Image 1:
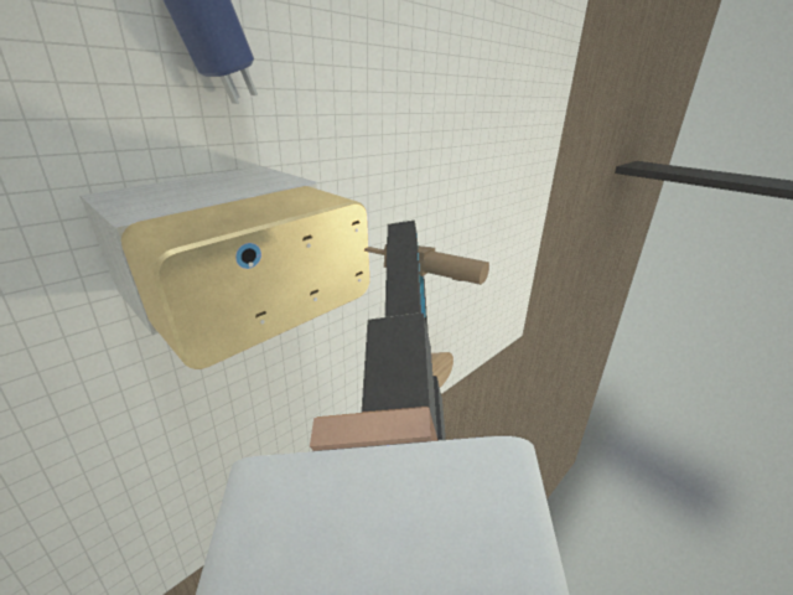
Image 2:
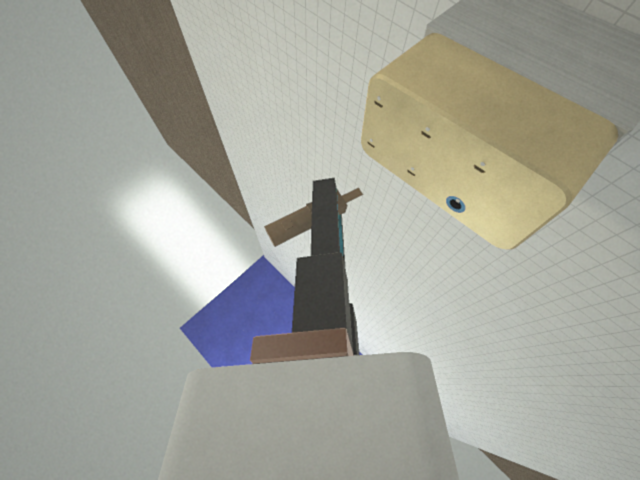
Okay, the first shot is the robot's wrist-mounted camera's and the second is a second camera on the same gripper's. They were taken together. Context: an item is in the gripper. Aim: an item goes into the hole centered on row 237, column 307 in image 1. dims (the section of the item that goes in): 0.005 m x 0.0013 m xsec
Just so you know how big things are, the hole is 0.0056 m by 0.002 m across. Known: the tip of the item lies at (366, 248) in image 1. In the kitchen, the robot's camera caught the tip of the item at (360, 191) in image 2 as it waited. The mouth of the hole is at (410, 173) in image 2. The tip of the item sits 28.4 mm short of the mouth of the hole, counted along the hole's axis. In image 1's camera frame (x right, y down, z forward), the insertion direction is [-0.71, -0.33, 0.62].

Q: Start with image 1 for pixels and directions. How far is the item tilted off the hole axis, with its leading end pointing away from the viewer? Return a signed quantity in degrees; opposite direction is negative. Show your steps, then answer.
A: If it were straight, the item would be seen about 45° from end-on
It's seen about 58° from end-on
Its back end leans 58 - 45 = 13° away from the viewer, so its leading end points toward the viewer
Final answer: -13

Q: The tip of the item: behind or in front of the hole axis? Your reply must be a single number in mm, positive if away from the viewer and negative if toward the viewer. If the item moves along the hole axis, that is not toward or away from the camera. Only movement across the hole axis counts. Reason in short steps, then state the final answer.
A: Image 1: leading end at (366, 248), hole at (307, 237)
Image 2: leading end at (360, 191), hole at (410, 173)
Let g be the gap along the axis, d the offset away from image 1's camera, and s the offset downward in image 1
s ≈ -6.1 mm
In image 1 it looks 24.7 mm out along the axis: 0.6 g + 0.8 d + 0.02 s = 24.7
In image 2 it looks 24.4 mm out along the axis: 0.8 g - 0.19 d - 0.57 s = 24.4
Solving: g = 28.5 mm, d = 9.7 mm
Final answer: 9.7

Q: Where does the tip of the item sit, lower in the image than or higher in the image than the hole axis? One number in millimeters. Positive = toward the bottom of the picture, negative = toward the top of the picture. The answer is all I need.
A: -6.1

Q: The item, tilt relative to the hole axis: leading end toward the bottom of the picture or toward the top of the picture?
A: down
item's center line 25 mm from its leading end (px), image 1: (417, 259)
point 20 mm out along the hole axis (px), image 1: (333, 249)
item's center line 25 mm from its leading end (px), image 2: (319, 211)
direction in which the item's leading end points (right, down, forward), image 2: [0.87, -0.45, 0.22]
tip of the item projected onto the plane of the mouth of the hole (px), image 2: (394, 160)
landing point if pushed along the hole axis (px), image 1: (328, 232)

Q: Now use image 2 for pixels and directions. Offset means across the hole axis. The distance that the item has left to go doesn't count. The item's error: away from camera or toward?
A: Away from the camera.

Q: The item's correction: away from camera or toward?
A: Toward the camera.
